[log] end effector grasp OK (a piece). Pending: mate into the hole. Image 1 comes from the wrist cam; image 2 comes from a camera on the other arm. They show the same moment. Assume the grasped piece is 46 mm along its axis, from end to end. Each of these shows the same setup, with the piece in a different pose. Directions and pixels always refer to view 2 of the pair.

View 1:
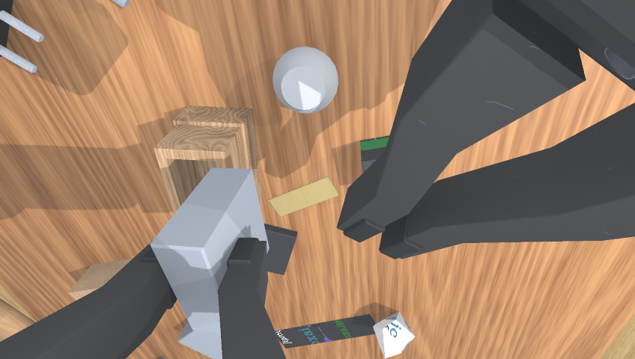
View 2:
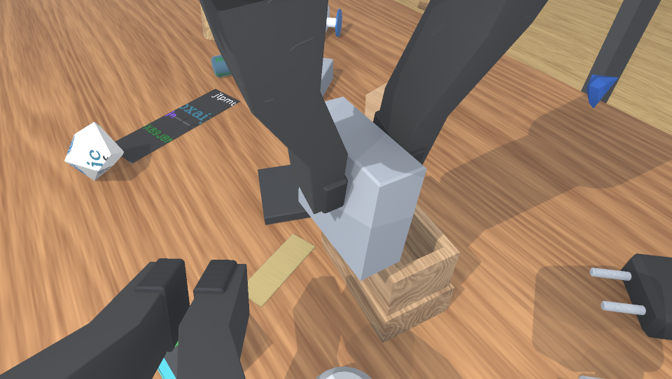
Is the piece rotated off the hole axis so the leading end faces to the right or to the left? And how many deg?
4 degrees left
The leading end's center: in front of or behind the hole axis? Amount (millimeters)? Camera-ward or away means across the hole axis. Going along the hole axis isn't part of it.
21 mm in front
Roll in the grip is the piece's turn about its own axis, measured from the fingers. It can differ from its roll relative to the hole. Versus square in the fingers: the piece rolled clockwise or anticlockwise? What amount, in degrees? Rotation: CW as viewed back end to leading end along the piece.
5 degrees anticlockwise
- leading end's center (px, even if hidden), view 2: (345, 230)
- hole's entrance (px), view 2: (387, 216)
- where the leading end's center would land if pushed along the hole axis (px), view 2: (345, 249)

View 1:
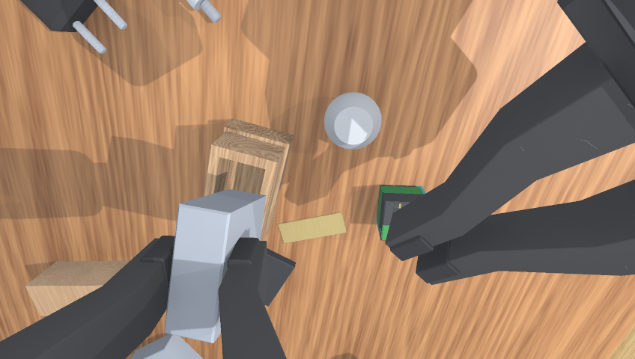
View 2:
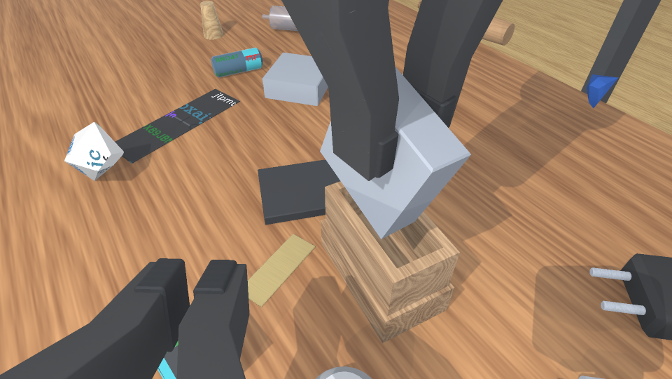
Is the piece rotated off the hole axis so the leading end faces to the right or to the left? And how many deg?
16 degrees left
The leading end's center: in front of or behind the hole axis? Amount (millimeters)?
2 mm in front
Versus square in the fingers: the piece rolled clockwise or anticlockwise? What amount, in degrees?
8 degrees clockwise
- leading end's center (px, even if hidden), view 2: (365, 186)
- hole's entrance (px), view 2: (387, 216)
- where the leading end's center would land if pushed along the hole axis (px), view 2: (363, 217)

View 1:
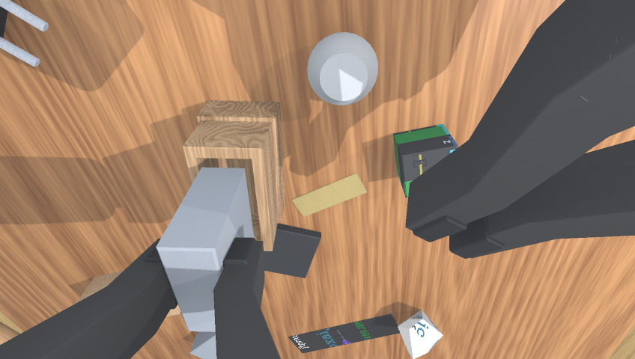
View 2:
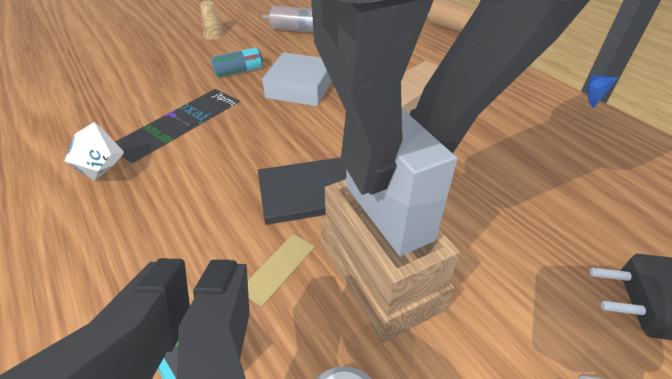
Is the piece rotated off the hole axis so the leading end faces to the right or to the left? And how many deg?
0 degrees
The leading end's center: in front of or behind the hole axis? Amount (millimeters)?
0 mm
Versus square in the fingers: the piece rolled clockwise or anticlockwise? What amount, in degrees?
0 degrees
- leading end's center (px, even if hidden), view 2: (387, 212)
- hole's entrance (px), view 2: (387, 216)
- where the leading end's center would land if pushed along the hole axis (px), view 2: (387, 216)

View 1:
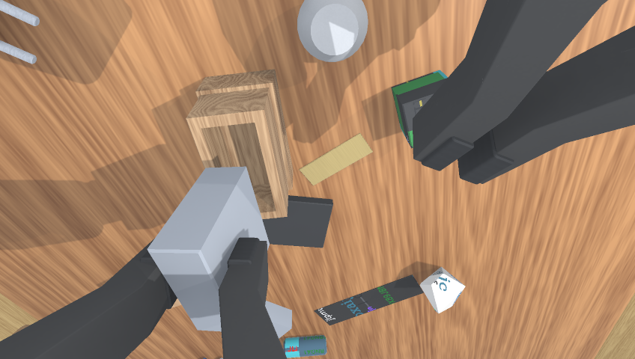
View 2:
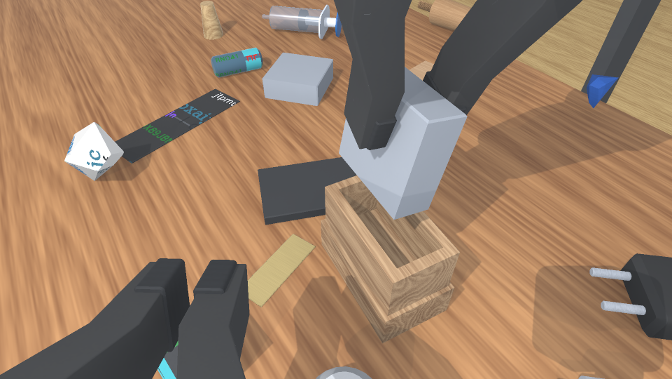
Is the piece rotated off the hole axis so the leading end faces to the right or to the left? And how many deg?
8 degrees left
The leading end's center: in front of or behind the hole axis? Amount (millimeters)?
8 mm behind
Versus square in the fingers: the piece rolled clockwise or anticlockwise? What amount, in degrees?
8 degrees anticlockwise
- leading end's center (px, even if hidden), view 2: (380, 181)
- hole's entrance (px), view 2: (387, 216)
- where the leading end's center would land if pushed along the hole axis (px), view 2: (378, 202)

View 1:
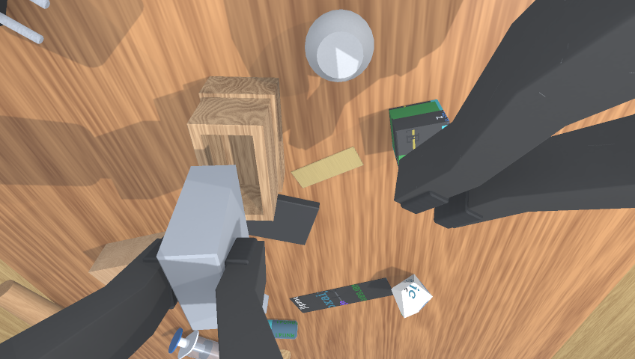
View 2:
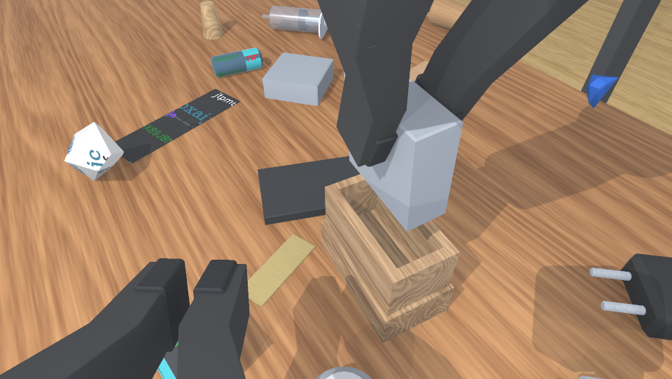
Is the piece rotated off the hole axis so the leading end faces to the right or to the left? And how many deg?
3 degrees right
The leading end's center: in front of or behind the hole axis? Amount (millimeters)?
1 mm behind
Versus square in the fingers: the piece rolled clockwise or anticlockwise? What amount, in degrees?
0 degrees
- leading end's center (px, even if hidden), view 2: (394, 186)
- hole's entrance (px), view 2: (387, 216)
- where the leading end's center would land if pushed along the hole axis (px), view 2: (390, 214)

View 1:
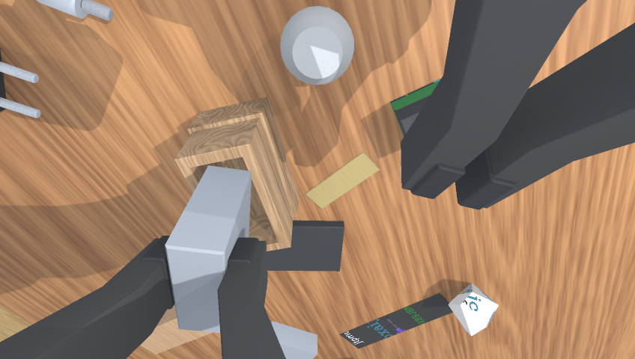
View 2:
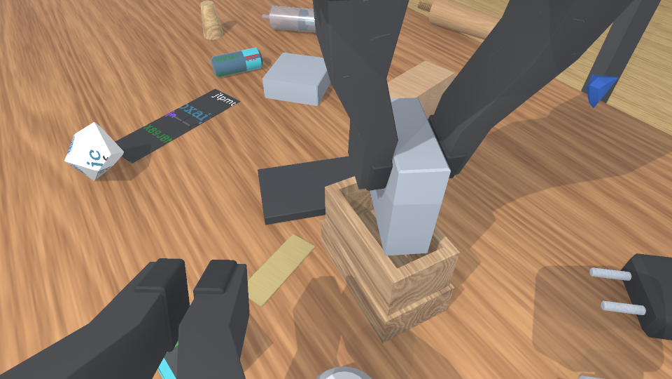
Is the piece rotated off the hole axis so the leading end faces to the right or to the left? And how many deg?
1 degree left
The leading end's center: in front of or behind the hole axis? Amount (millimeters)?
1 mm behind
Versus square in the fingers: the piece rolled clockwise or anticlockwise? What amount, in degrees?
8 degrees clockwise
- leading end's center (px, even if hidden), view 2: (394, 214)
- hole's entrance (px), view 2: (387, 216)
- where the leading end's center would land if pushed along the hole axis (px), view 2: (394, 215)
